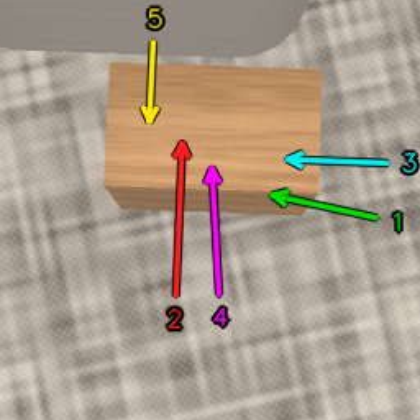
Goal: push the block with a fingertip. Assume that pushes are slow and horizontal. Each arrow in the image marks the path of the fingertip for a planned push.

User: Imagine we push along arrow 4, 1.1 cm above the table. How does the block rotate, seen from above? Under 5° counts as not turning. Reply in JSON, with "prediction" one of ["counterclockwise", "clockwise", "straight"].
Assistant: {"prediction": "straight"}
